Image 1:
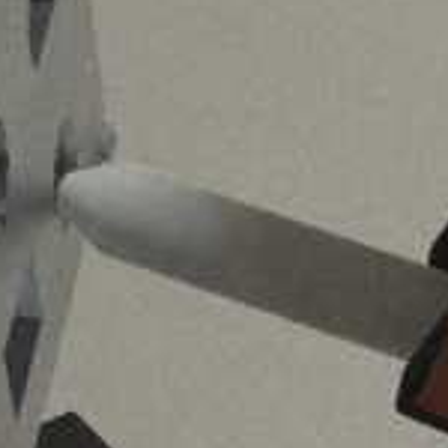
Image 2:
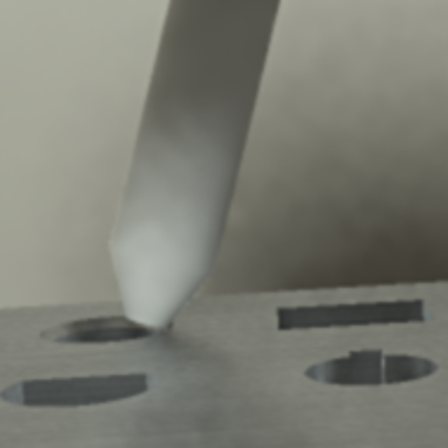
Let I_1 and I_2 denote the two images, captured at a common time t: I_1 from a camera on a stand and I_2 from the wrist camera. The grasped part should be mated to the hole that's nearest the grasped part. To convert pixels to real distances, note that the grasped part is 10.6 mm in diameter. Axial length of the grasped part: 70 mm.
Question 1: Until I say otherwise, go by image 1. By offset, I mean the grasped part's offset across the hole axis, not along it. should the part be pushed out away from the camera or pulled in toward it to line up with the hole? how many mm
pushed out away from the camera, 3.8 mm
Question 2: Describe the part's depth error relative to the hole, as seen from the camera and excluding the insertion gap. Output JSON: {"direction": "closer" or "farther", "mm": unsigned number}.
{"direction": "closer", "mm": 3.8}
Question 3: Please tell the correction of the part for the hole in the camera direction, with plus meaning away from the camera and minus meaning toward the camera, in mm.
+3.8 mm
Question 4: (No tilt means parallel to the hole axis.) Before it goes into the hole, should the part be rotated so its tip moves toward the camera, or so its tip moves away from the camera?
It should be rotated so its tip moves toward the camera.
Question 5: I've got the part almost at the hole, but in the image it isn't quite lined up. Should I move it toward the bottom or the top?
top
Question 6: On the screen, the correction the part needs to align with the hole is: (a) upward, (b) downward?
(a) upward
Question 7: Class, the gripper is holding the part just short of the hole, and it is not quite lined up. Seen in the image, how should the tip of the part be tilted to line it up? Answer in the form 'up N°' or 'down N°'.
down 15°
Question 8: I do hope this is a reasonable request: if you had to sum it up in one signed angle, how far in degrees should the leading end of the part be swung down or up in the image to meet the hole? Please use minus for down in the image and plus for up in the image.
-15°
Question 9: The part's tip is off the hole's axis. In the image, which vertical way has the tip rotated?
Up
